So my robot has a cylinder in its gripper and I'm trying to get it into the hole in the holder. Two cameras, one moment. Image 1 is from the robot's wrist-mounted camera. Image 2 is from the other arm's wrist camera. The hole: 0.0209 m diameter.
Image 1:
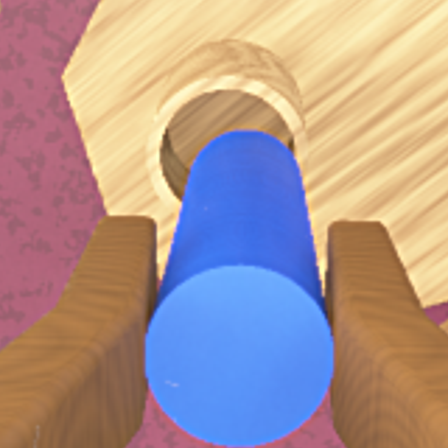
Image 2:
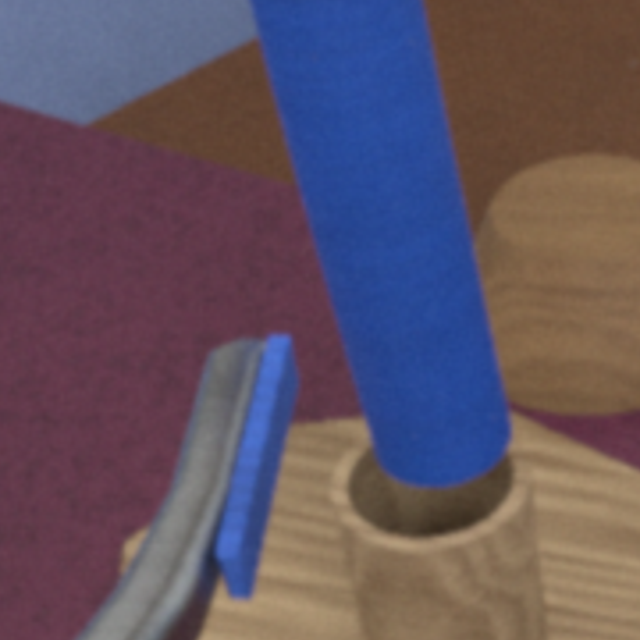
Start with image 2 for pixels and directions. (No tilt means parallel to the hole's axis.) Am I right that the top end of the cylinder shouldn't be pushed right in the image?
No

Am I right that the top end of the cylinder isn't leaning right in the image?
Yes

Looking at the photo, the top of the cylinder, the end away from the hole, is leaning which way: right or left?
left

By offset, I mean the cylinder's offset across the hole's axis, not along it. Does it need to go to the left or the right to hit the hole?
left

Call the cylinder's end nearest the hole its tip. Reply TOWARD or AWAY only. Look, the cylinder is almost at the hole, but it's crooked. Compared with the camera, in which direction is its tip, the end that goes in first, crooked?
AWAY

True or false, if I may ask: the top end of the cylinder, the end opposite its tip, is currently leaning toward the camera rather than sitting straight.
True

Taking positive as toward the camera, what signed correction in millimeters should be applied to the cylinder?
+4 mm

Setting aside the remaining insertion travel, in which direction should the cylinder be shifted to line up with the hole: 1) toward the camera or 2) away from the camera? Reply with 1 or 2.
1
